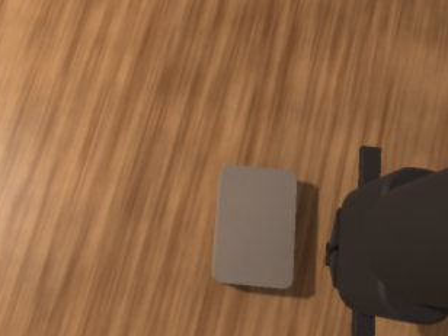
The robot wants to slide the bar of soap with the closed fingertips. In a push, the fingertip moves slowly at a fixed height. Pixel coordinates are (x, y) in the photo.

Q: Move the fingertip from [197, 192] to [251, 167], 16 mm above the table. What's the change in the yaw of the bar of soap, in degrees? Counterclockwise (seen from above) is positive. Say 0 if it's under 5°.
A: -29
